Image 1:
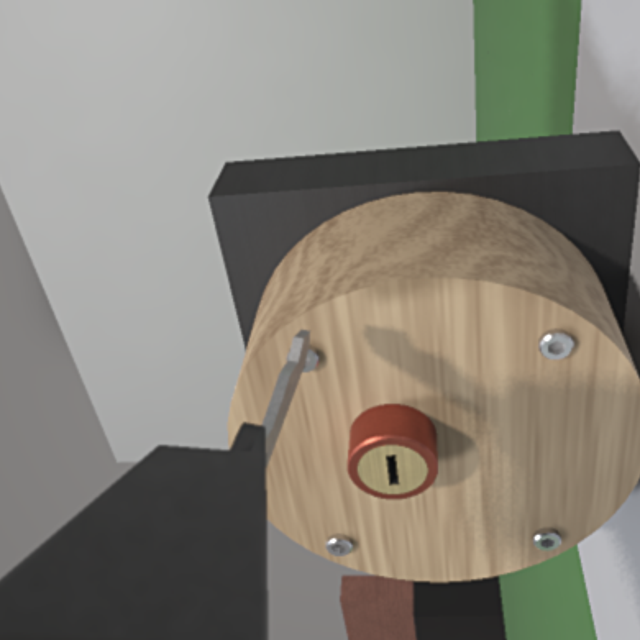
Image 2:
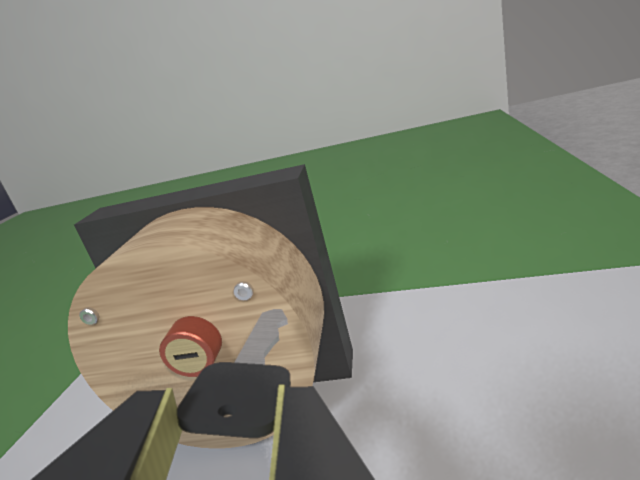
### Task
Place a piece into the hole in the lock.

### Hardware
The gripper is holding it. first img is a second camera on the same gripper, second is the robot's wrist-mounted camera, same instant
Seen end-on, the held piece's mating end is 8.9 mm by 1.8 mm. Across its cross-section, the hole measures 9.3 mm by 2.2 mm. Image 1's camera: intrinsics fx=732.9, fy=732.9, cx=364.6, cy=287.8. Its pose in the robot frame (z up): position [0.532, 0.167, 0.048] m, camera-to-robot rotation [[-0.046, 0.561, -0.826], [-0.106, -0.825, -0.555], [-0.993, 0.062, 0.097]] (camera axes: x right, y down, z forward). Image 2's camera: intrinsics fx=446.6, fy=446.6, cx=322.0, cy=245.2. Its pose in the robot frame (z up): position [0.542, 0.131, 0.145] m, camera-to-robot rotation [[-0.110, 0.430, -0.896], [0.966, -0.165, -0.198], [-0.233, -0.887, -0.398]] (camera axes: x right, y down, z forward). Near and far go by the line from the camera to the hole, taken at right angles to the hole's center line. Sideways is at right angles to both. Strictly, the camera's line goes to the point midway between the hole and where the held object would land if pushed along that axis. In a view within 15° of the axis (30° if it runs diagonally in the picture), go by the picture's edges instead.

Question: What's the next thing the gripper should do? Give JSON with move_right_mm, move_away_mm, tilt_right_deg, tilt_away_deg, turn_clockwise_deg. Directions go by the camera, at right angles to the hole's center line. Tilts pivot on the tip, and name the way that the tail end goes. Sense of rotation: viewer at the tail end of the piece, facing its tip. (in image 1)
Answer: {"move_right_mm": 19.7, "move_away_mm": 34.9, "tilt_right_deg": 7, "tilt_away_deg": -1, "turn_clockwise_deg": -12}
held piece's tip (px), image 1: (305, 335)
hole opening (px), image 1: (392, 470)
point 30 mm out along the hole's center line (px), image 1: (389, 596)
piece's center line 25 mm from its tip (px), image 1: (268, 431)
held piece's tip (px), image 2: (278, 311)
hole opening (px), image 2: (185, 356)
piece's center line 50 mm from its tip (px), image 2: (226, 417)
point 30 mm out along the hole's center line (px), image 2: (147, 423)
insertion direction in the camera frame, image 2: [0.10, -0.43, 0.90]
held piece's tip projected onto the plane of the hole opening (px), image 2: (278, 309)
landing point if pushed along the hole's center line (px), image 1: (306, 331)
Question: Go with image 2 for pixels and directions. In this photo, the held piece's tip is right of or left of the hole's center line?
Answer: right
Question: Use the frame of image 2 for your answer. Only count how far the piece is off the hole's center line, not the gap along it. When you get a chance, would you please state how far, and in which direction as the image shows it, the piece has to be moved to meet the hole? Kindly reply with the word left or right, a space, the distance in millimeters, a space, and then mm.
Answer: left 21.5 mm
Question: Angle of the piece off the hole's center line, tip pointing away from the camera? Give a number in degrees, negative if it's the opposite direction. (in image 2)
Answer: 6
